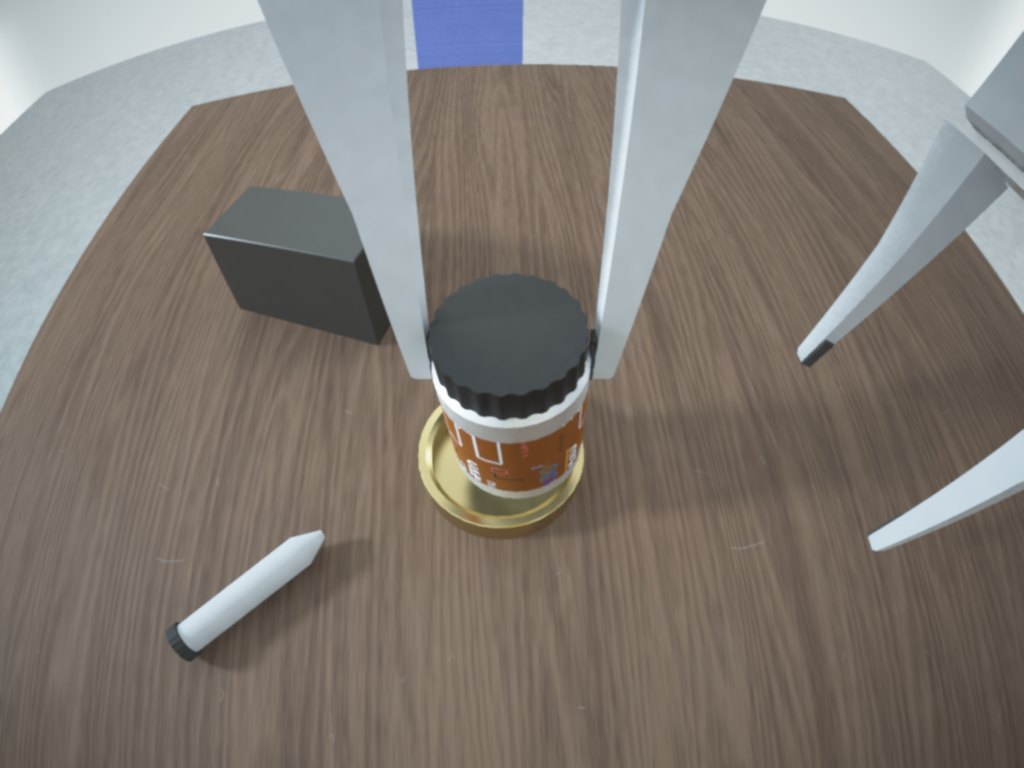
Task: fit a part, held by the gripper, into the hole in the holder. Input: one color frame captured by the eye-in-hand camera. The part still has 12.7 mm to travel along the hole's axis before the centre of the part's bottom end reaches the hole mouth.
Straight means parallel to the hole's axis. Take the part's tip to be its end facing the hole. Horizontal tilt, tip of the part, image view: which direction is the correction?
Left

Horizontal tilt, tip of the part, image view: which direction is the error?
Right

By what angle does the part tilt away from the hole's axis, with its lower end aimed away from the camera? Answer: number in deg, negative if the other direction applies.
0

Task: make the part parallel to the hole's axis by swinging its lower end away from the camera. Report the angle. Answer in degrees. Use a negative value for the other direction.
0

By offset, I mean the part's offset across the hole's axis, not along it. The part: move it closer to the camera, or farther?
Farther

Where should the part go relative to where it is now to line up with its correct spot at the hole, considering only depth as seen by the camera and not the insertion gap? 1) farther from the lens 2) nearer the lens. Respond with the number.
1
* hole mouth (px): (500, 448)
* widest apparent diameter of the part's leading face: 115 px
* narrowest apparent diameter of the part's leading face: 100 px
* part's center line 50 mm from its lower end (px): (511, 363)
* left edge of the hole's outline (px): (430, 448)
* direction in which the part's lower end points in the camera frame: [0.05, 0.57, 0.82]
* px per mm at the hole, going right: 2.5
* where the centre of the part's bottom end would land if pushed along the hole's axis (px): (518, 457)
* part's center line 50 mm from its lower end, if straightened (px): (520, 363)
